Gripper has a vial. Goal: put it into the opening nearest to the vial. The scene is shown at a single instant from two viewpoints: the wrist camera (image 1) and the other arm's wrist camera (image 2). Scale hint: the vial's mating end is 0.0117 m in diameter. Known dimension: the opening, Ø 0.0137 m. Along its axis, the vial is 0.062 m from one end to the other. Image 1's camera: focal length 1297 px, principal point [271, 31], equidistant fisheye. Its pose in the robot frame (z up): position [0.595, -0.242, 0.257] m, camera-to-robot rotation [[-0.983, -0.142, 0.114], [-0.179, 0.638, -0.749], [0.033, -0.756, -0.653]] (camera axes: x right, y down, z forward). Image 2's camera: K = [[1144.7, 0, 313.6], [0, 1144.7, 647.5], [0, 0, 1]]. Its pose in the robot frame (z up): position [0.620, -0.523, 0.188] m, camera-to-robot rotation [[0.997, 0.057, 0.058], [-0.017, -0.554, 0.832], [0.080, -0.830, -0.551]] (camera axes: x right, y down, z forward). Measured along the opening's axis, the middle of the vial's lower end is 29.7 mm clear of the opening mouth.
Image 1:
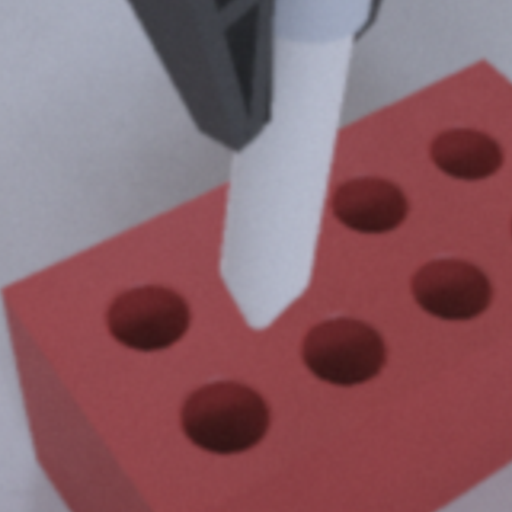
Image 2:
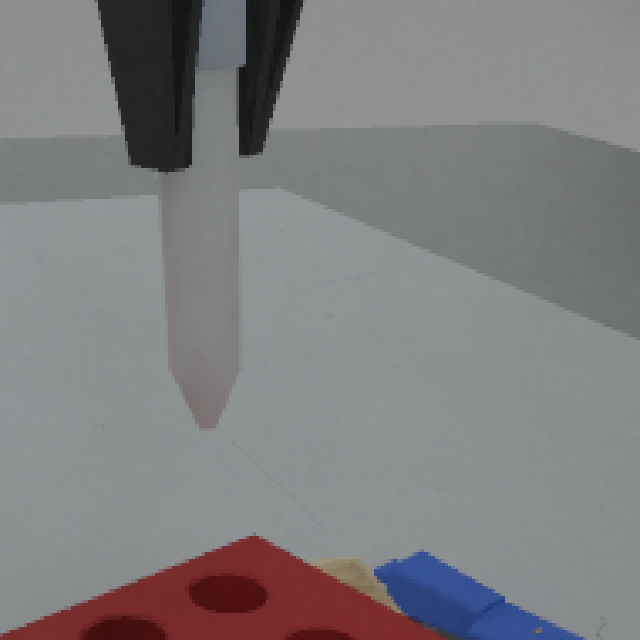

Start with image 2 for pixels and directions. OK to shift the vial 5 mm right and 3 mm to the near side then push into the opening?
Not yet. Tilt the vial's top 3° right and 3° to the far side, pivoting on its bottom. Then make that move, and push it straight in.
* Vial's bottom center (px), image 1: [257, 320]
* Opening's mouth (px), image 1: [225, 414]
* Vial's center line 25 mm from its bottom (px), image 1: [276, 192]
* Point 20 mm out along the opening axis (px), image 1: [226, 341]
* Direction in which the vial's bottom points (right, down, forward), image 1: [-0.10, 0.78, 0.61]
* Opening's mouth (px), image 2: [229, 591]
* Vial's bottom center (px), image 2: [207, 426]
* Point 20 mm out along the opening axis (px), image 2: [234, 488]
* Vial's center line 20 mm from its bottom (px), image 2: [203, 307]
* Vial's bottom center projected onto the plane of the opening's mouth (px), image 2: [202, 582]
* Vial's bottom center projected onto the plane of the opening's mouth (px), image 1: [252, 433]
